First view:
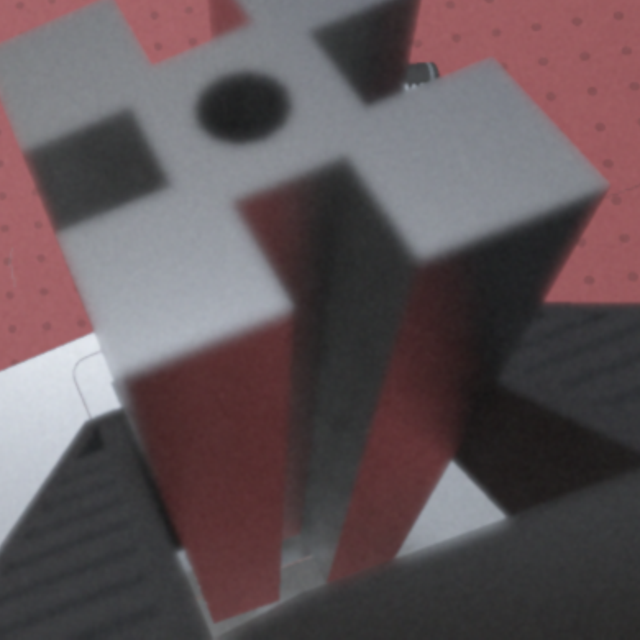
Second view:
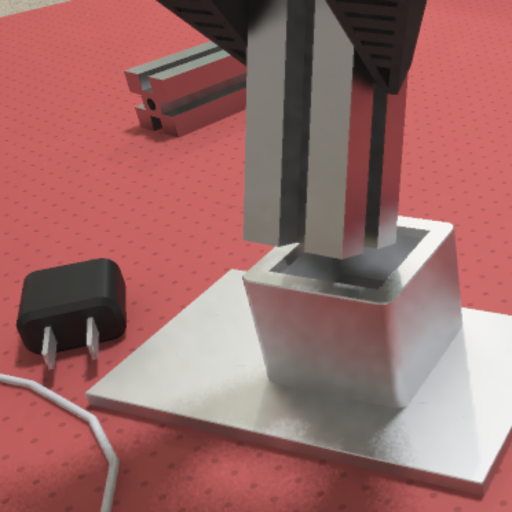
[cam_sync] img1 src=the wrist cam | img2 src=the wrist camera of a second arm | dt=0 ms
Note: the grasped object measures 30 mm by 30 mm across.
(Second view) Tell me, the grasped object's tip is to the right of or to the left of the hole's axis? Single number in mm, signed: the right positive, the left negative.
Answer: -7.9
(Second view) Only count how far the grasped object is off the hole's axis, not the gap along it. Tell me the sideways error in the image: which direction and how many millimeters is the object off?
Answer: Left, 7.9 mm
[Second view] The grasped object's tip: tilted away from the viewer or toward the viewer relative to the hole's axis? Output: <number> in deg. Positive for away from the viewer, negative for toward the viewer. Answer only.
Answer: -16
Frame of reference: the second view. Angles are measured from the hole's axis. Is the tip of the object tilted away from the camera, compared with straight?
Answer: No
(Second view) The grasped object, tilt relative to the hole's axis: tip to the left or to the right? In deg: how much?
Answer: Left, 13°
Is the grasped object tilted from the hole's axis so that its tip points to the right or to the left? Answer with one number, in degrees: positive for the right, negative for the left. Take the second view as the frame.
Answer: -13
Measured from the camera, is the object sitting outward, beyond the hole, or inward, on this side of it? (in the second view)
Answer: Inward
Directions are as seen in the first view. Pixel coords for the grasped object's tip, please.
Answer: (260,503)
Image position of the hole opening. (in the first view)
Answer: (237,435)
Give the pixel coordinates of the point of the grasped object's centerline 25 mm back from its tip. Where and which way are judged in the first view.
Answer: (258,461)
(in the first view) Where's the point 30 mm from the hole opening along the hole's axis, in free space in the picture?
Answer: (257,441)
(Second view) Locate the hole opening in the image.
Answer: (352,250)
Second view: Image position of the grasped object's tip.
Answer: (322,241)
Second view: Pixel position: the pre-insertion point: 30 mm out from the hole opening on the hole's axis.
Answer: (336,154)
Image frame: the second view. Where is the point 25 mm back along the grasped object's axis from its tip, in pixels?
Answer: (326,151)
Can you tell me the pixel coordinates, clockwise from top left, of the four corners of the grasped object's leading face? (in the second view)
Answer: (242,240), (305,226), (395,243), (341,259)
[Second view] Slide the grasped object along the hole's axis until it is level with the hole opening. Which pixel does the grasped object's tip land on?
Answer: (327,268)
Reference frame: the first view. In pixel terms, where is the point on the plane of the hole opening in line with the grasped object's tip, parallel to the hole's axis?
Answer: (254,498)
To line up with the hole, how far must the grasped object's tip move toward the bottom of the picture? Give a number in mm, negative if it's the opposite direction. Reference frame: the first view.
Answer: -11.1
